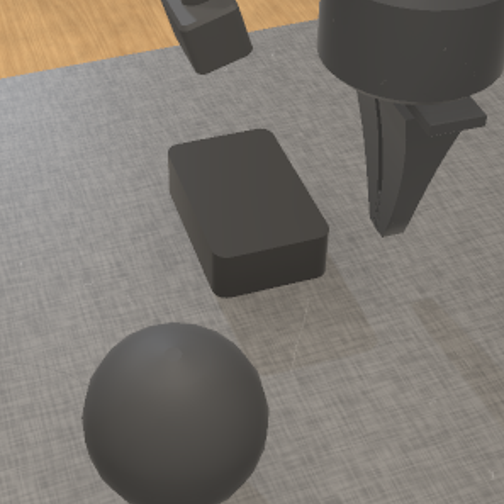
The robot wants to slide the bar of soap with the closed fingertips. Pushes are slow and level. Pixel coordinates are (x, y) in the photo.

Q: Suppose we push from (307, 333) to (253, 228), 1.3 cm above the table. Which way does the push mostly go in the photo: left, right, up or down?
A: up

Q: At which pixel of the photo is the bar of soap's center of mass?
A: (244, 208)

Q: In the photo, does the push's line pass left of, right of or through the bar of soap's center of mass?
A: Through it

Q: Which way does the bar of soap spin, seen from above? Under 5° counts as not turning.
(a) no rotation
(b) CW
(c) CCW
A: a
